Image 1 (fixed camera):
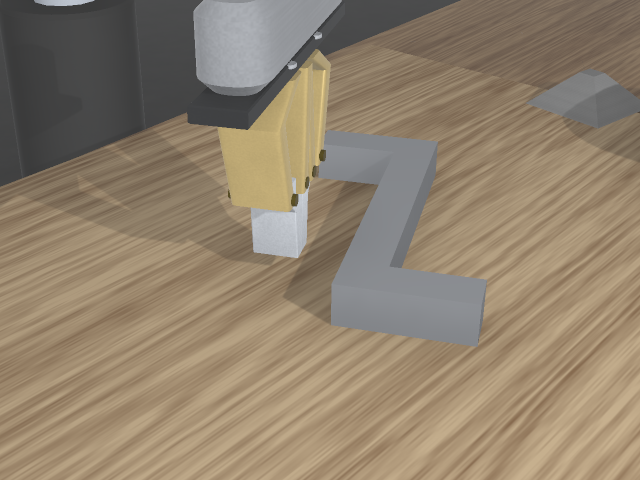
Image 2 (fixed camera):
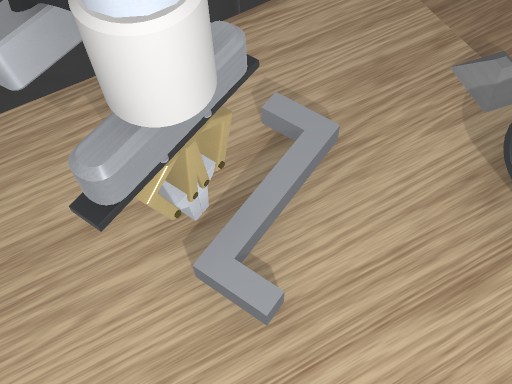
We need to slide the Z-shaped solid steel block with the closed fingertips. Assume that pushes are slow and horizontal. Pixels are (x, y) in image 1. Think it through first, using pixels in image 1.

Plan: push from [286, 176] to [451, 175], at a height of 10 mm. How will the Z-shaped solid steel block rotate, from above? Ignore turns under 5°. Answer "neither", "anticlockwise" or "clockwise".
Center of mass: [391, 221]
Looking along the push, its line passes 41 mm left of the center of mass.
Pushing on the left turns it clockwise.
Answer: clockwise
